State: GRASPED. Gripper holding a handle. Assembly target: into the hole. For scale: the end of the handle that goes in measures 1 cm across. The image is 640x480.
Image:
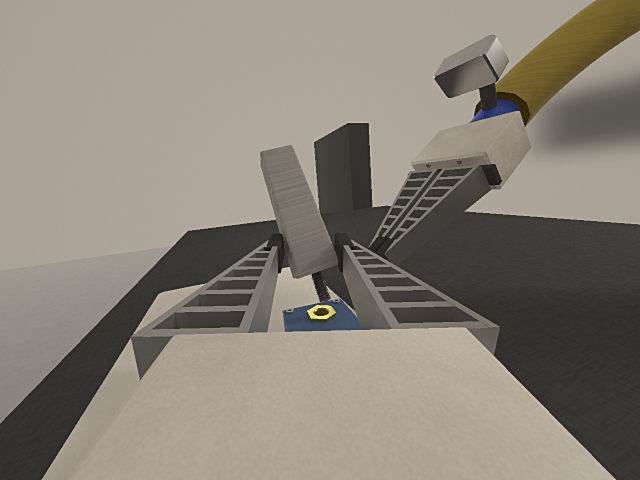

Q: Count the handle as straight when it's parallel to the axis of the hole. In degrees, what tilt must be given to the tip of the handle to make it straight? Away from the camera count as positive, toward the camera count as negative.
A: +16.4°
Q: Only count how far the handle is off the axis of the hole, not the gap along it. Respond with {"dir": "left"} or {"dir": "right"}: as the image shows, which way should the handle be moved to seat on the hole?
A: {"dir": "left"}
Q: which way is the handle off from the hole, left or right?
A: right
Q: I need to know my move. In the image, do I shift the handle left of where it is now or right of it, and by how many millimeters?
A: Left of it, 3.9 mm
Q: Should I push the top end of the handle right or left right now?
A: Right
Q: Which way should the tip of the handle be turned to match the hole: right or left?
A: Left
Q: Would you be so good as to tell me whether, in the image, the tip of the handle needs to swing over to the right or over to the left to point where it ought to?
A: It needs to swing 14.6° over to the left.
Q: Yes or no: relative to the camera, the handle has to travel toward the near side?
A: No
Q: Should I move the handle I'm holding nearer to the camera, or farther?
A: I should move it farther.
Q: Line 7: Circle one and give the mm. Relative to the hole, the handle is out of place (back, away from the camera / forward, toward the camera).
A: Forward, toward the camera, 3.0 mm
